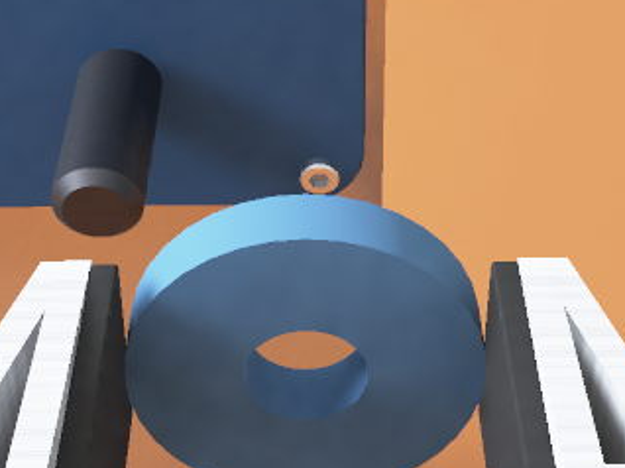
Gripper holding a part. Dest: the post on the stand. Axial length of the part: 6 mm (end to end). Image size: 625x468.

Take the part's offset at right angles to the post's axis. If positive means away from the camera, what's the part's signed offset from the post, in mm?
-12.3 mm

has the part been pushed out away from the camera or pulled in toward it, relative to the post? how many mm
pulled in toward the camera, 12.3 mm

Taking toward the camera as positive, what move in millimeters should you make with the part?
-12.3 mm

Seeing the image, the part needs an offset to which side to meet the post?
The left

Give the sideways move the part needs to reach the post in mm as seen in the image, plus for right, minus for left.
-20.3 mm

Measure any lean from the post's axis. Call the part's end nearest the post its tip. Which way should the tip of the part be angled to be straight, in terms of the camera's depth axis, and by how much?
Toward the camera, 2°
